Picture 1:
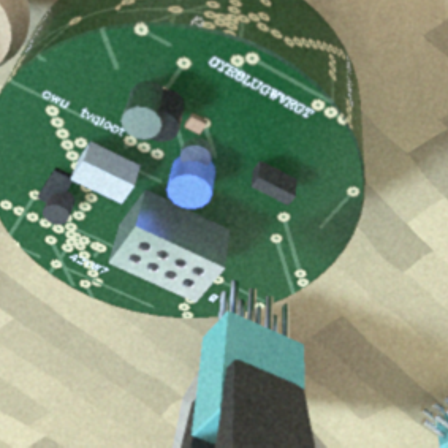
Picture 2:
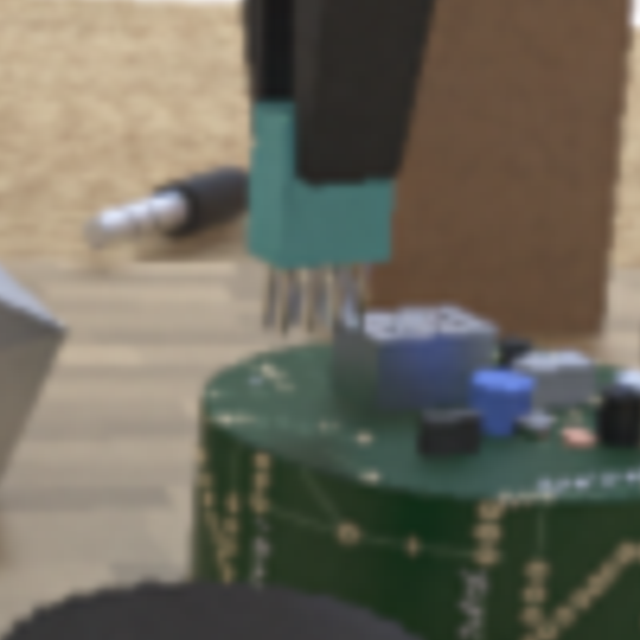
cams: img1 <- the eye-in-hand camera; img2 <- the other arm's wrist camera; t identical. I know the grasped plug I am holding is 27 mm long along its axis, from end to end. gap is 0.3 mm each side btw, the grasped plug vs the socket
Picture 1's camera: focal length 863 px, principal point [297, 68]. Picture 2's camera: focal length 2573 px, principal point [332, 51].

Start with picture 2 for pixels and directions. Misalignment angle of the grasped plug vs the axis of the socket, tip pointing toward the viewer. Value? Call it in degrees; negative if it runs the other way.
-1
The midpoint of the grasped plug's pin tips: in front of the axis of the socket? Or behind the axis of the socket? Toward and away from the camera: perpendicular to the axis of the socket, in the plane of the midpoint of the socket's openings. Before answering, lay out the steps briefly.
Picture 2: tip at [314, 327], socket at [416, 322]
Picture 1: tip at [255, 300], socket at [166, 265]
Let g be the gap along the axis, d the offset away from picture 2's camera, and s the offset to the right in picture 2
s ≈ -12.3 mm
In picture 2 it looks -1.6 mm out along the axis: 0.97 g + 0.25 d = -1.6
In picture 1 it looks 16.4 mm across the axis (right is positive): -0.8 d - 0.59 s = 16.4
Solving: g = 1.3 mm, d = -11.4 mm
Final answer: In front
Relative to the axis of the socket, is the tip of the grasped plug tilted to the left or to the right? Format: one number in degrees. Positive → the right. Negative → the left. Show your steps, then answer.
Tip at [314, 327]
10 mm back along its center line: [318, 245]
If it were straight, that would be at [320, 245]
The difference has a component of 2.3 px to the left
At about 8.43 px/mm, that's 2.3 / 8.43 = 0.3 mm
Its back end leans asin(0.3 / 10) = 2° that way, so its tip points to the right
Final answer: 2
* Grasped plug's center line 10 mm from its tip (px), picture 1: [253, 347]
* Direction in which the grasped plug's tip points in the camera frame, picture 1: [0.00, -0.56, 0.83]
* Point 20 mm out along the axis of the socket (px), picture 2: [429, 164]
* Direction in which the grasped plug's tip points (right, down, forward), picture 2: [-0.05, 0.99, 0.16]
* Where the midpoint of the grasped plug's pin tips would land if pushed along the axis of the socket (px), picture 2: [313, 337]
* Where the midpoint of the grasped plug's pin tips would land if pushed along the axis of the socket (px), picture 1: [256, 294]
